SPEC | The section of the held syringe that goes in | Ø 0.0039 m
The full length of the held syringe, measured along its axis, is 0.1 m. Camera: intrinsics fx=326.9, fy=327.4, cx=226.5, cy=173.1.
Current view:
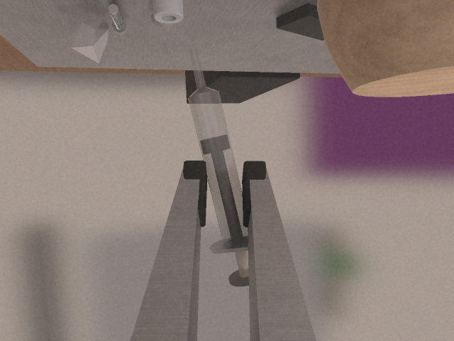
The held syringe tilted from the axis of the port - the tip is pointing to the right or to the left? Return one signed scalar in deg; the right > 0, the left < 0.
-11
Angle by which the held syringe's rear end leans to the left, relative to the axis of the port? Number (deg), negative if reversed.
-11
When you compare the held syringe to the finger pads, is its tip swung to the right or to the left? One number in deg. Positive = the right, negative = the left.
-14
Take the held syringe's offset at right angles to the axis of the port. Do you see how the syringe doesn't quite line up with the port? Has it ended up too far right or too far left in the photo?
It's ended up too far right.
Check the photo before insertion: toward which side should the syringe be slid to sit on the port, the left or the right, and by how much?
The left, 9 mm
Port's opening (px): (168, 18)
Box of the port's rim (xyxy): [161, 15, 176, 21]
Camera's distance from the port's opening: 14.8 cm
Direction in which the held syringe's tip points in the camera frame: [-0.23, -0.97, -0.10]
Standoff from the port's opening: 12 mm
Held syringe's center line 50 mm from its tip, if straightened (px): (198, 171)
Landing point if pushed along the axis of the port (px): (191, 18)
